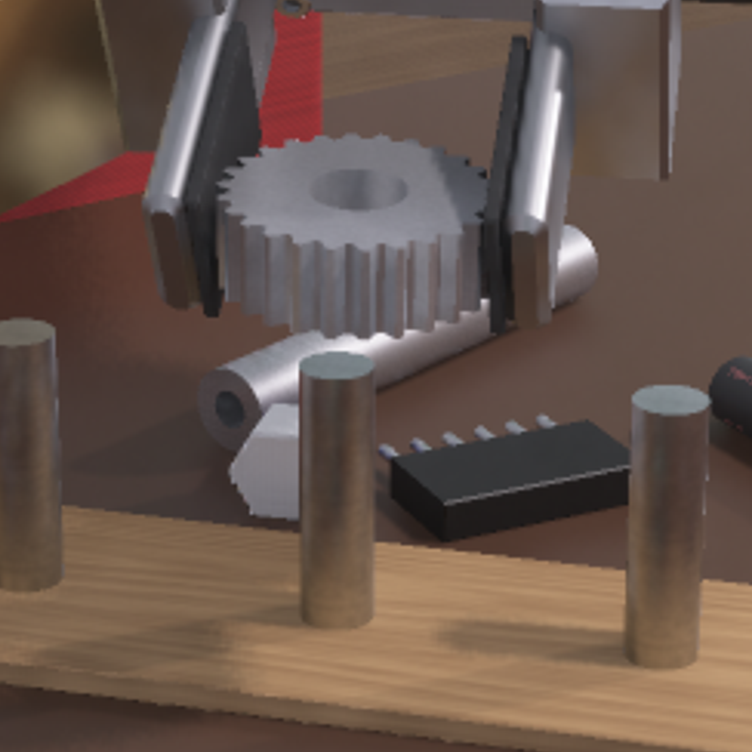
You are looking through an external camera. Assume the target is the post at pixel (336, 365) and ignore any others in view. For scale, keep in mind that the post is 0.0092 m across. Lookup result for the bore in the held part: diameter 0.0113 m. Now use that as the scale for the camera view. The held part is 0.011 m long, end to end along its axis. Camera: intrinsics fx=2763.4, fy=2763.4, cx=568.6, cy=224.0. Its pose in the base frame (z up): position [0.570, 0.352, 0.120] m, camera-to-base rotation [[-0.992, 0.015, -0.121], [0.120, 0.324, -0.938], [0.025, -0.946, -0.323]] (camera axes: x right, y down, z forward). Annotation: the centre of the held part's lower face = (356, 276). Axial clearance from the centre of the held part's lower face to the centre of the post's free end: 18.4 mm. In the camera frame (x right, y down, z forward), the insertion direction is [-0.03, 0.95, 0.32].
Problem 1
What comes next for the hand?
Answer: Swing the held part's rear end 6° to the far side, pivoting on its bottom. Move the held part 2.3 mm left and 19.2 mm to the far side. Then slide it straight on.
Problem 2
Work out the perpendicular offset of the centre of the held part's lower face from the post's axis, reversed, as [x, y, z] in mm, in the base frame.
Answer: [1.5, -19.3, 0.0]
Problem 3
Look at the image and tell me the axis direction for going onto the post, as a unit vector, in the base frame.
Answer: [0.00, 0.00, -1.00]
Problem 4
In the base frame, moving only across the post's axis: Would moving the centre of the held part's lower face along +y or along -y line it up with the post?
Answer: -y
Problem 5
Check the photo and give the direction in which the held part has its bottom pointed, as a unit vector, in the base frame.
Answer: [0.01, -0.11, -0.99]
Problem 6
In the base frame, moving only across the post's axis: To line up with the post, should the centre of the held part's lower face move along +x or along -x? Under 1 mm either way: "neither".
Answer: +x
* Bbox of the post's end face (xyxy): [298, 351, 374, 379]
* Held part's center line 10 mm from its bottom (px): (358, 195)
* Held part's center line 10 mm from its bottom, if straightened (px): (356, 192)
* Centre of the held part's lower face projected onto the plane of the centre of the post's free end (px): (356, 427)
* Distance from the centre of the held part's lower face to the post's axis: 19.3 mm
